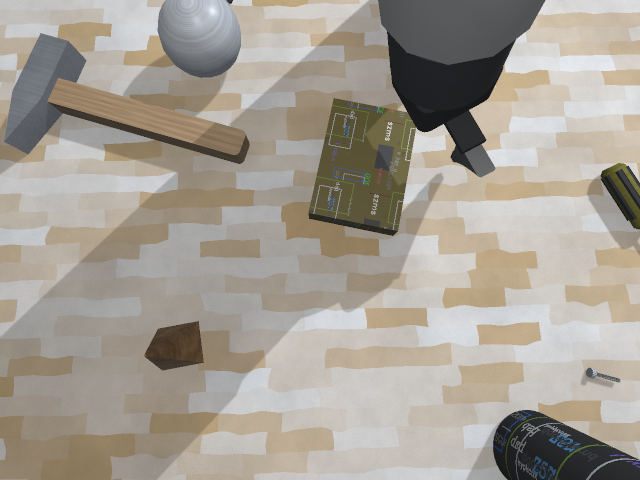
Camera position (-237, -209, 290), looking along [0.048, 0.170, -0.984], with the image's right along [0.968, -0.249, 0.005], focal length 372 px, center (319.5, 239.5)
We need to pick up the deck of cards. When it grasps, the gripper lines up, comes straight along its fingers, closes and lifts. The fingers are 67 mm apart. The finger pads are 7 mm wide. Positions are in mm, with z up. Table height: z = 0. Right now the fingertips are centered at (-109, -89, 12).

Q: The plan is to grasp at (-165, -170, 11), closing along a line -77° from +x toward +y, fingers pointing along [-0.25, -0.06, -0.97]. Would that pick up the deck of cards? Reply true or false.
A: false
